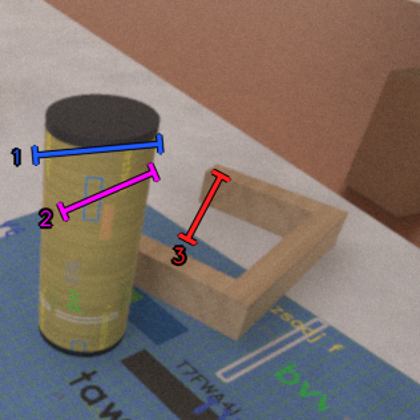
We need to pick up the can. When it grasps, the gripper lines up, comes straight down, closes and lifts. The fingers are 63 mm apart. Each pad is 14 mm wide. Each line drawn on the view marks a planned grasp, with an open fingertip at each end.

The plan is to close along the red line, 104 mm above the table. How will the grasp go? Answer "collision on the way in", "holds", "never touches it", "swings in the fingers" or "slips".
never touches it
